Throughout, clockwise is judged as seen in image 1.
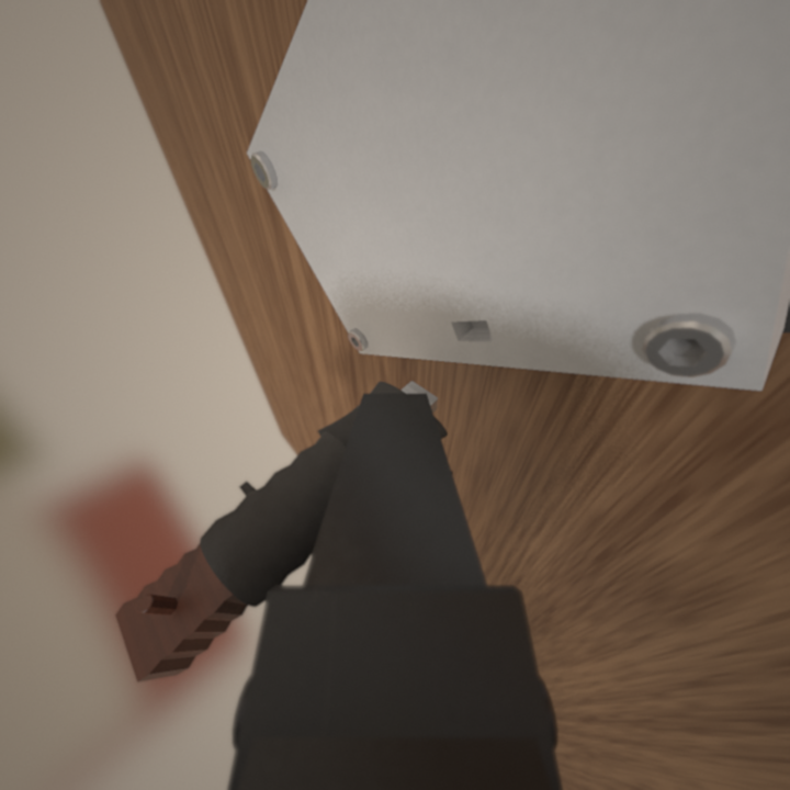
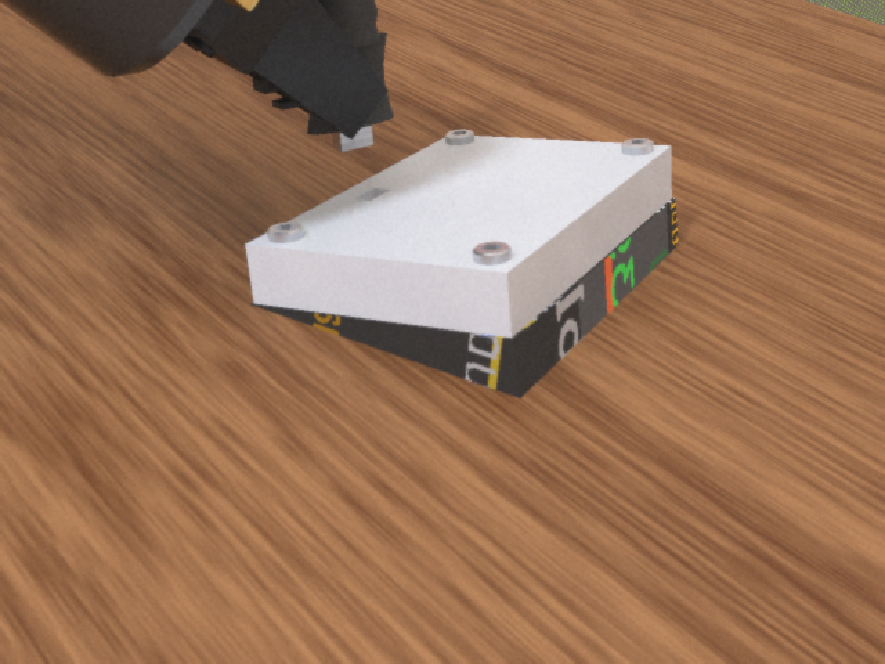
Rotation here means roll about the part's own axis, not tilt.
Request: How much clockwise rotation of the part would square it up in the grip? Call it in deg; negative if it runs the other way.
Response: 5
